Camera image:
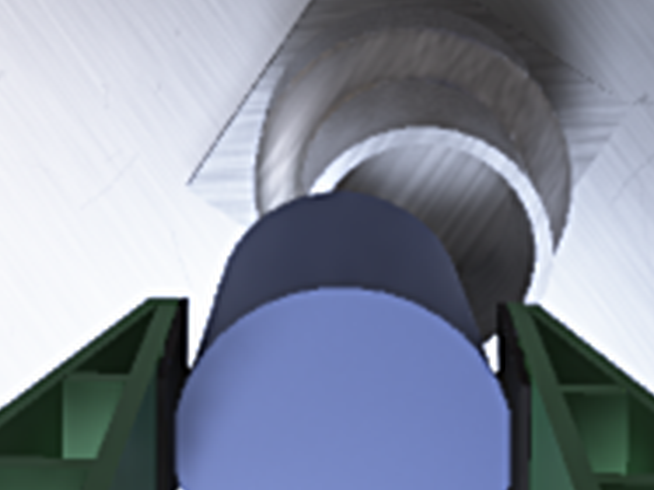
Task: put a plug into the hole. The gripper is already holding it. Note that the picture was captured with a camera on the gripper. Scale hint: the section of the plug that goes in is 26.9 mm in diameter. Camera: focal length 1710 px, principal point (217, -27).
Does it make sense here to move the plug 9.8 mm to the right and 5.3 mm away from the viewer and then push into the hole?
No. Swing the plug's tail end 4° toward the viewer, pivoting on its leading end. Then make that move, and guide it straight in.
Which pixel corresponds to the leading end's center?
(338, 308)
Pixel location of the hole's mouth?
(422, 253)
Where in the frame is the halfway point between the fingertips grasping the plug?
(342, 372)
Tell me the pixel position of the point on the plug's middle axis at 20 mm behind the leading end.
(340, 391)
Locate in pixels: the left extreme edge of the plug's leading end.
(216, 316)
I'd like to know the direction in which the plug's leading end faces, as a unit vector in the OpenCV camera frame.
[0.06, -0.18, 0.98]
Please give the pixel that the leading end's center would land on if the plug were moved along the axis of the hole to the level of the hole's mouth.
(339, 216)
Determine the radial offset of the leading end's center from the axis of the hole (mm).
11.2
